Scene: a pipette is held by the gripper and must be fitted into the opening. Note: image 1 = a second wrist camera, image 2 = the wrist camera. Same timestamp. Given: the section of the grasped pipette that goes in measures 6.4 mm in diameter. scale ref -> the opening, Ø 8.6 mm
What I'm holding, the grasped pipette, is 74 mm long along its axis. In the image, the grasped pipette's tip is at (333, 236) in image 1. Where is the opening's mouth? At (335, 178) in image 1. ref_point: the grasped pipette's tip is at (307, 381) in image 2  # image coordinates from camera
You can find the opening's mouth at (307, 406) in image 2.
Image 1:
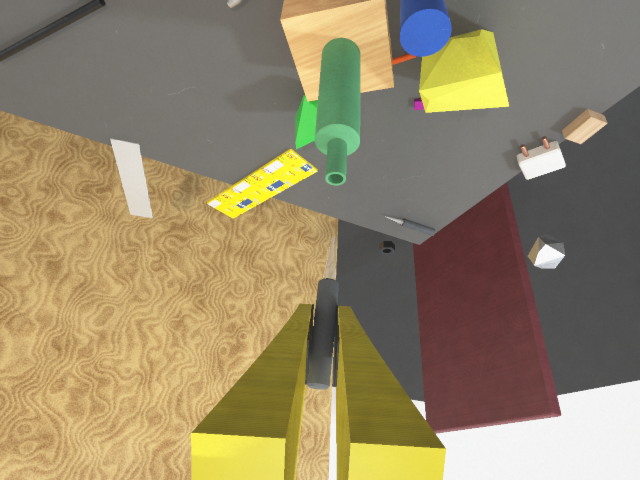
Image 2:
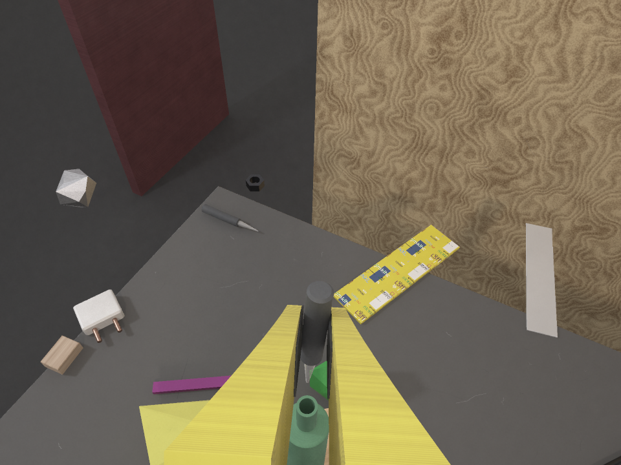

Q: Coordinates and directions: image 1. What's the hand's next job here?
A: Tilt the pipette's tail end 3 deg right and 3 deg to the near side, pivoting on its tip. Shift the pipette 2.7 mm to the far side. Then push it straight in.
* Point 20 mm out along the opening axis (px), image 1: (334, 207)
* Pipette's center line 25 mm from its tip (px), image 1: (328, 281)
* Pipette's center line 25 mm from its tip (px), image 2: (311, 356)
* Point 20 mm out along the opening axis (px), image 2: (307, 392)
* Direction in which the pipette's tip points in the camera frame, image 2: [-0.07, 0.68, 0.73]
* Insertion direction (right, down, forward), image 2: [-0.02, 0.64, 0.77]
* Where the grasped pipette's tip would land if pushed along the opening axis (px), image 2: (306, 411)
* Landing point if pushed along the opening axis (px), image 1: (336, 175)
